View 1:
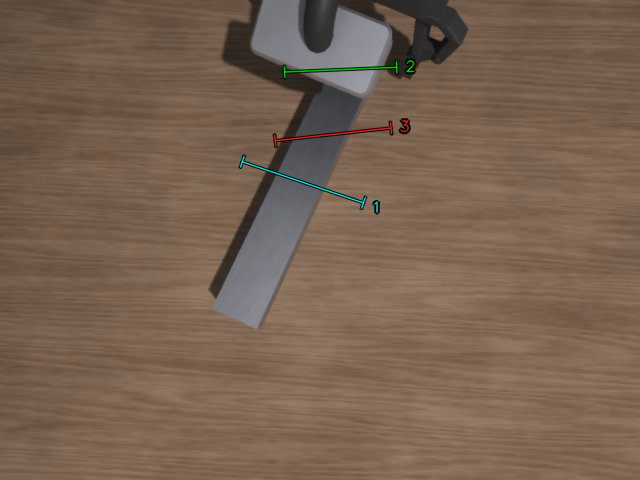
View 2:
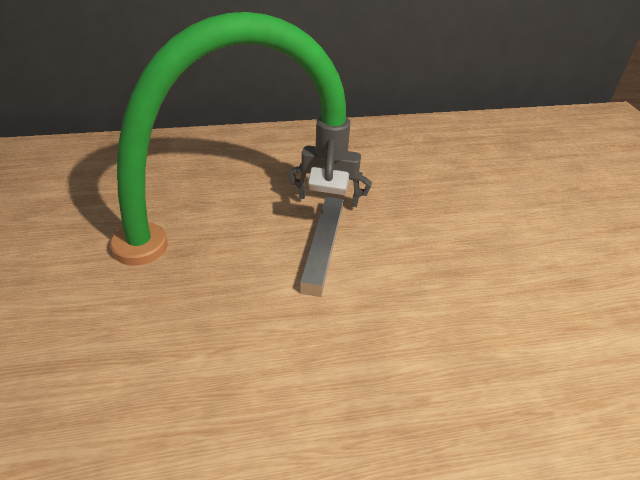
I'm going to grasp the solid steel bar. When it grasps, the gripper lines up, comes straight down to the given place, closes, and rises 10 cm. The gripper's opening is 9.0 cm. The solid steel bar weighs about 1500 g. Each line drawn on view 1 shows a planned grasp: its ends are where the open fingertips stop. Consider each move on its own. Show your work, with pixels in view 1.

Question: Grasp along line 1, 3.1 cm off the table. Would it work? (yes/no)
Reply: Open fingertips: (242, 161) and (363, 202)
Way in: clear.
Between the pads: nothing. They close 0.4 cm short of it.
Answer: no

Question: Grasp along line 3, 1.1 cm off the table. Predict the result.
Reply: Open fingertips: (275, 140) and (390, 128)
Way in: clear.
The fingers overlap it by 1.5 cm from their tips.
Width at the pads: 4.5 cm
Once gripped, the pads press on it about 30° from head-on.
Weight: about 1500 g
Center of mass: (303, 179), 3.9 cm horizontally from the middle of where it's gripped
That's more twist than the pads can resist.
Answer: It swings in the fingers, since they grip too far from its center of mass.
